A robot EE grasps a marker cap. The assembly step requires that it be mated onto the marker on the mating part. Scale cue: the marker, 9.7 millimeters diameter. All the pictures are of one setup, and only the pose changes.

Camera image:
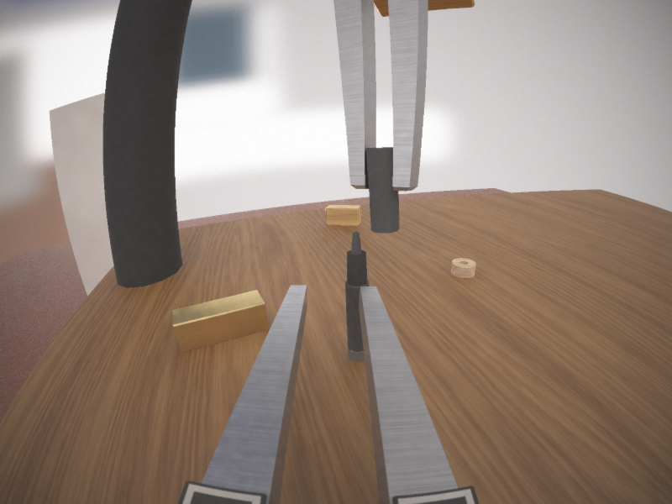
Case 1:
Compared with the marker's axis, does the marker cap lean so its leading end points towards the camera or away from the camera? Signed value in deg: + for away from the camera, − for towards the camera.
-2
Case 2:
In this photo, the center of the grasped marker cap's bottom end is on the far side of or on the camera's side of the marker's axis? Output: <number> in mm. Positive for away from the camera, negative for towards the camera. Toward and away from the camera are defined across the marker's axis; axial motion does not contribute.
0
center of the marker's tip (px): (355, 232)

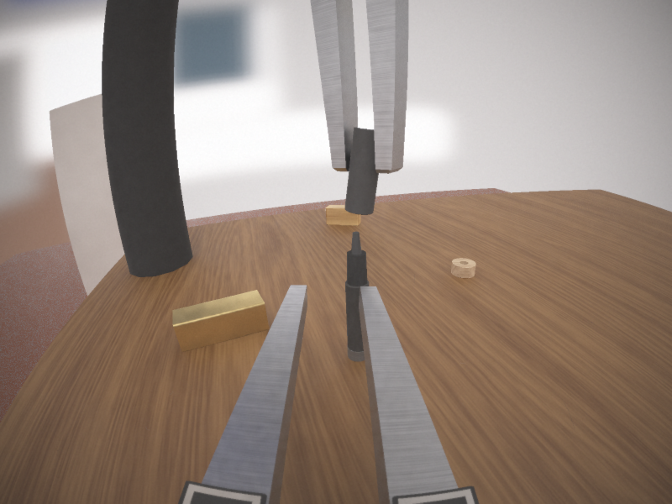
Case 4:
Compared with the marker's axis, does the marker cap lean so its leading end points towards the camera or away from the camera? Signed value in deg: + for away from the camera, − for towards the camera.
1
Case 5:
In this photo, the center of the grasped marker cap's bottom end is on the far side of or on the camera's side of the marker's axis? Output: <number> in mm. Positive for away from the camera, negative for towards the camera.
1
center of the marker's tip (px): (355, 232)

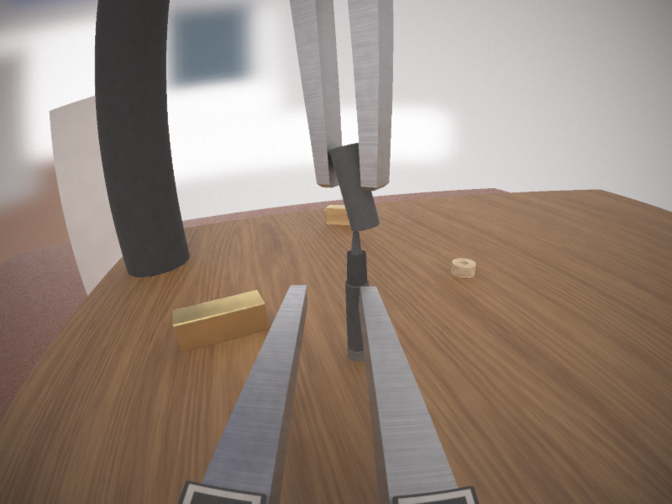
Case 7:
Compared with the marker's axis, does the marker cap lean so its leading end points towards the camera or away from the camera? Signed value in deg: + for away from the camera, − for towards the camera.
-6
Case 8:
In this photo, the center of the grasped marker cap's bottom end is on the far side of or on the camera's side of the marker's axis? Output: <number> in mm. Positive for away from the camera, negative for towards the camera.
-3
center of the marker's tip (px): (355, 232)

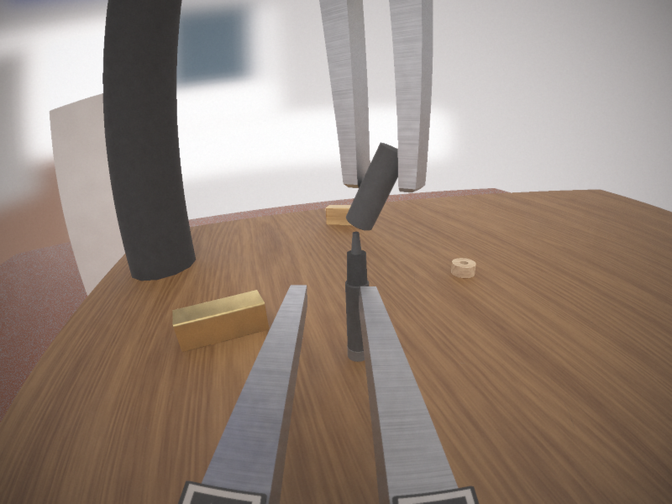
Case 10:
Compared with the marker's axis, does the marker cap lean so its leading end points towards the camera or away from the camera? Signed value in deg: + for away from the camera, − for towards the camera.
9
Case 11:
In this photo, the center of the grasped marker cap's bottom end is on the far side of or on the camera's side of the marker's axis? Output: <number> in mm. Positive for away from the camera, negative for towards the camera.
-1
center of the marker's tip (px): (355, 232)

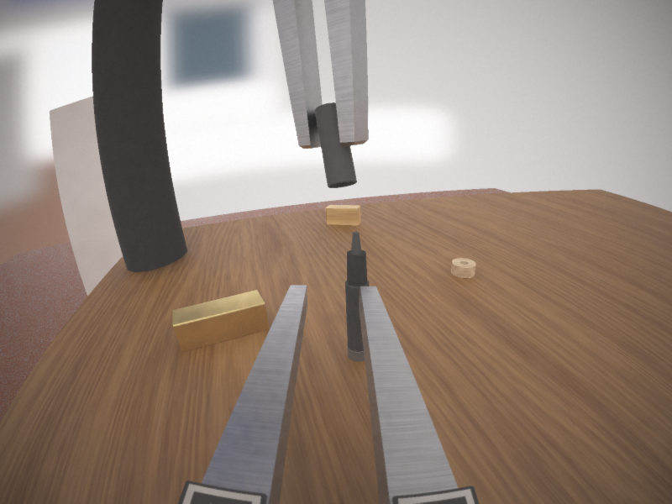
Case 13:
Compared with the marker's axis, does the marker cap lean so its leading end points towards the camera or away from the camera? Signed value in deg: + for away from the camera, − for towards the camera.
-19
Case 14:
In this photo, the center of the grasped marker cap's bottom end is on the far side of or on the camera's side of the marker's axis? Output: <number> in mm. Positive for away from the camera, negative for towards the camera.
0
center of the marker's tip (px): (355, 232)

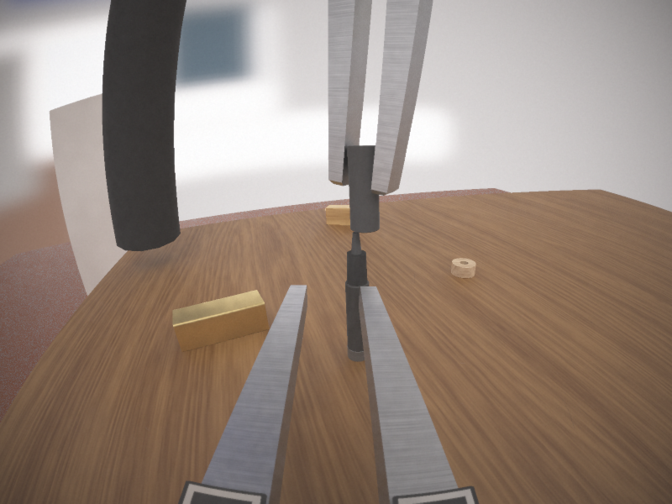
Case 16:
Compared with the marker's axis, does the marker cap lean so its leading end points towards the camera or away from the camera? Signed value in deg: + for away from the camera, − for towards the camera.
0
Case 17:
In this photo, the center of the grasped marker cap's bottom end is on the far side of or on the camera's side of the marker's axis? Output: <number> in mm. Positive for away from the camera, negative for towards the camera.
-2
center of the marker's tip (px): (355, 232)

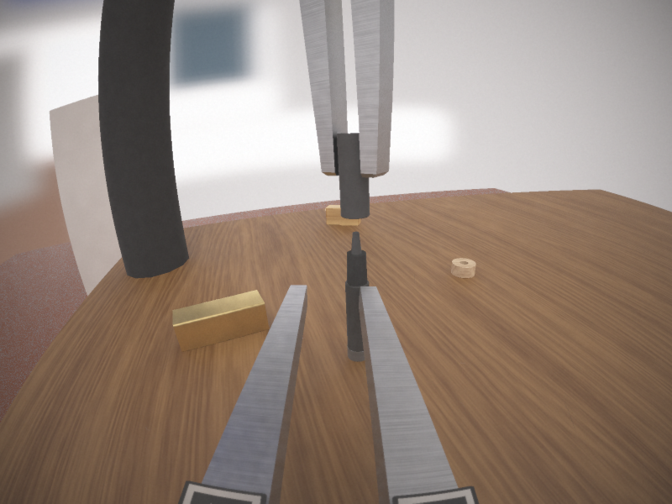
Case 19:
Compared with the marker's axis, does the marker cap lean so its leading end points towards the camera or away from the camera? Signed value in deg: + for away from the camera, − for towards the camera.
0
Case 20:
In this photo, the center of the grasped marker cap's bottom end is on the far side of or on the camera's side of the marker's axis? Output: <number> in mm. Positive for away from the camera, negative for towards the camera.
0
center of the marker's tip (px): (355, 232)

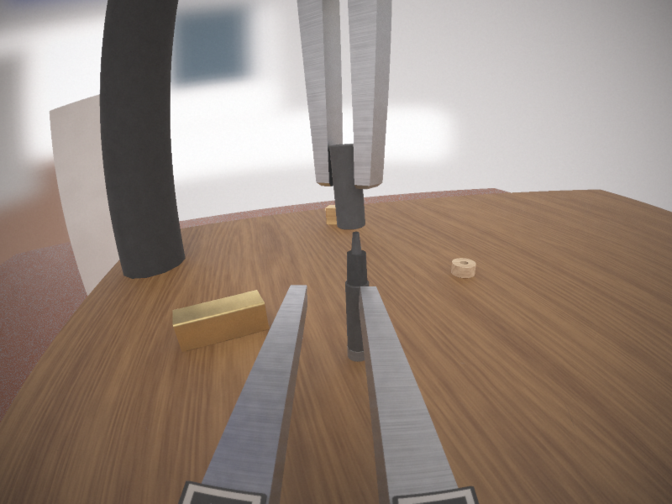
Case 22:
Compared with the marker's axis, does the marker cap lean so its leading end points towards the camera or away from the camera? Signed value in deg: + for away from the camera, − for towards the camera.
2
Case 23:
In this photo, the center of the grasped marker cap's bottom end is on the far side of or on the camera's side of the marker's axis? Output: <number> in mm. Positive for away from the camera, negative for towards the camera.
2
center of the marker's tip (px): (355, 232)
